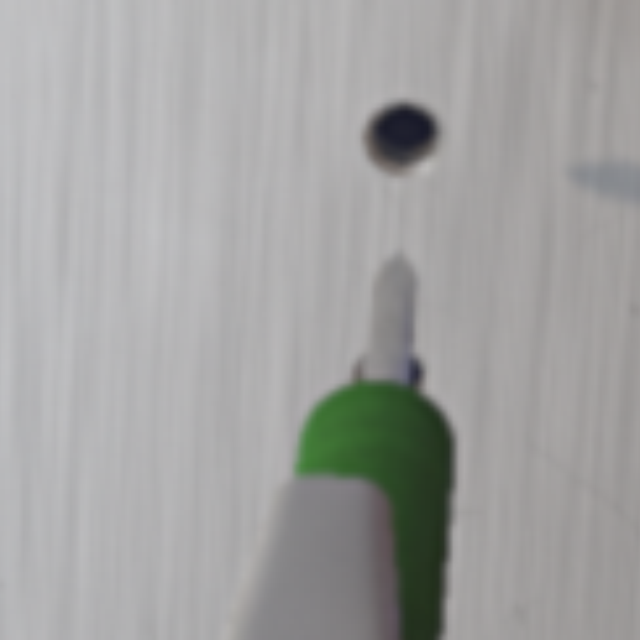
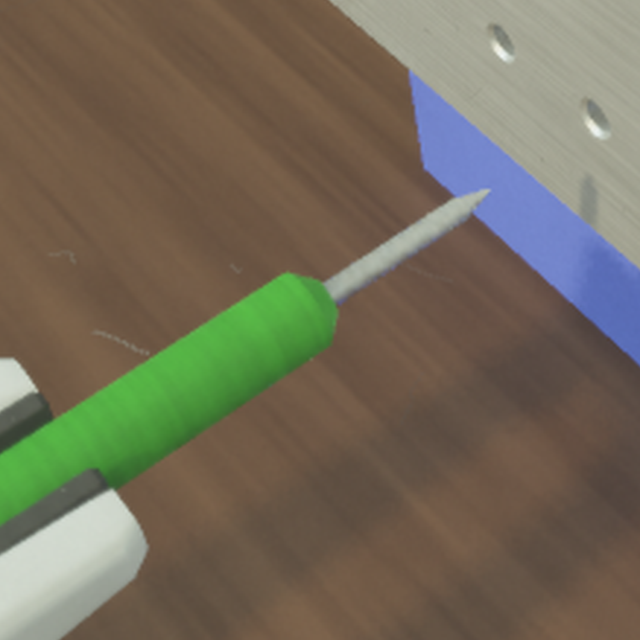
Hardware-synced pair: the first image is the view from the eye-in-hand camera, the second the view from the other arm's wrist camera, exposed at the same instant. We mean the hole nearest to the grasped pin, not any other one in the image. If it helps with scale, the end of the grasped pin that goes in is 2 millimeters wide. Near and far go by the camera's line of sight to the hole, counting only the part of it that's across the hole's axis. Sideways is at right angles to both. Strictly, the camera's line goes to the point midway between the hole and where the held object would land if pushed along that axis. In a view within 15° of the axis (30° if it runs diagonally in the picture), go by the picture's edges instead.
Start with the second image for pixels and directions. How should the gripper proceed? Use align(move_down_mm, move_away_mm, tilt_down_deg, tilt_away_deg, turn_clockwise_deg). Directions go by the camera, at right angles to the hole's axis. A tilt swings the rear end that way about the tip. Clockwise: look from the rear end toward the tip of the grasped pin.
align(-0.2, -0.3, 0, 0, 0)
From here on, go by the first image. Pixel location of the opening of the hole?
(405, 139)
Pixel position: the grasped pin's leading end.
(399, 251)
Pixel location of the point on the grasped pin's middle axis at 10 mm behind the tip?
(387, 361)
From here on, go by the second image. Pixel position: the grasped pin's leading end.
(488, 190)
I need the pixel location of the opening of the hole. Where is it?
(595, 118)
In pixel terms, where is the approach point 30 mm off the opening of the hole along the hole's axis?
(289, 317)
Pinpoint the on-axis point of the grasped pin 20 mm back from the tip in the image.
(276, 329)
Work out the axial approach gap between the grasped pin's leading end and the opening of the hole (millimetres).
11.2
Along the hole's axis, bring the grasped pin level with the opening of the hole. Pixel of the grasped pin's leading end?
(594, 121)
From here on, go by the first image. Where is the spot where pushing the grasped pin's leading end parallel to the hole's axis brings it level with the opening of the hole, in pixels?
(412, 140)
